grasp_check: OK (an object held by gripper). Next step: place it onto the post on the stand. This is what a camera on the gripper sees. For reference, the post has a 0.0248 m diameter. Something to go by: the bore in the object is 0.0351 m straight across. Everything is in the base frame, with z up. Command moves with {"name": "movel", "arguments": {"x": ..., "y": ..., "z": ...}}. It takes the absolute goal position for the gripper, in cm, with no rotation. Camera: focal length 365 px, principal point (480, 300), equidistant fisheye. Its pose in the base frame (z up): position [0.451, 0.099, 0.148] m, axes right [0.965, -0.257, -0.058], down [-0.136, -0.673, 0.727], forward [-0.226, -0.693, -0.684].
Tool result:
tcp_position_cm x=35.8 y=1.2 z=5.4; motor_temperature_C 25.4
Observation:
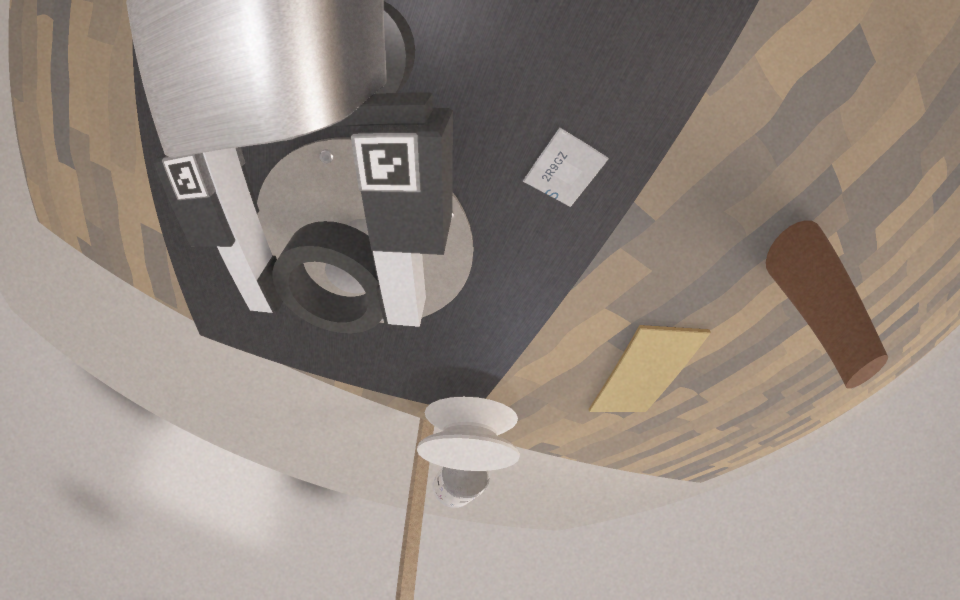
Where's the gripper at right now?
x=35.8 y=1.2 z=5.4

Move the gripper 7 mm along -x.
{"name": "movel", "arguments": {"x": 35.1, "y": 1.2, "z": 5.4}}

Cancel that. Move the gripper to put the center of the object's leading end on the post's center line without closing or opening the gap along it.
{"name": "movel", "arguments": {"x": 35.4, "y": 0.1, "z": 5.4}}
